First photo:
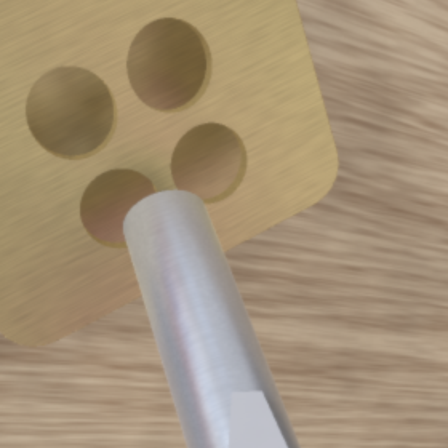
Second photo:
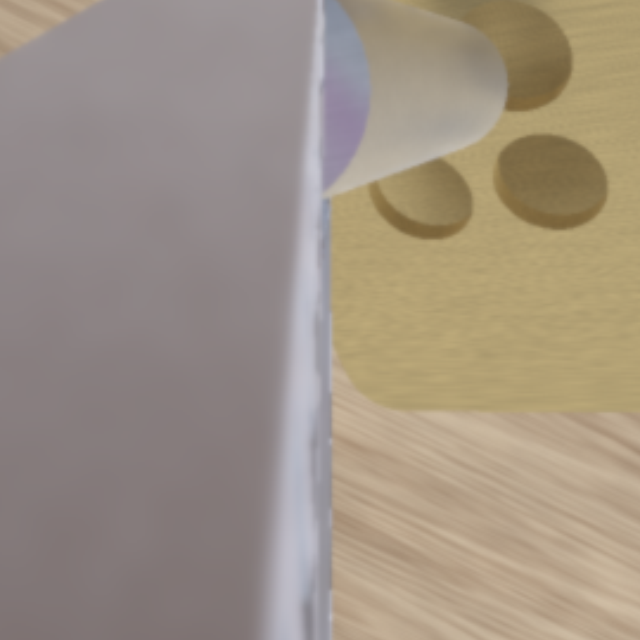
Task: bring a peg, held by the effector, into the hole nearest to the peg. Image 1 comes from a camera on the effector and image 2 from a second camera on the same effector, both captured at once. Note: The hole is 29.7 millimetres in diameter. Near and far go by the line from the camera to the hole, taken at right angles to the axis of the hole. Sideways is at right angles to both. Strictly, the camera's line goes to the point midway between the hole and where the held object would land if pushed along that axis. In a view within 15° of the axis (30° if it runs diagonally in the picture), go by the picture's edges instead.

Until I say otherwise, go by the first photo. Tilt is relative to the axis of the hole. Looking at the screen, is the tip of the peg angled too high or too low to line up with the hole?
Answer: Too high

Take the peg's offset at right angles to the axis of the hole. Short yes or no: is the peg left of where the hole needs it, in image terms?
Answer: No

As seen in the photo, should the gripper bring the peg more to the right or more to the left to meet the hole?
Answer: It should bring it more to the left.

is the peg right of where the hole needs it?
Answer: yes
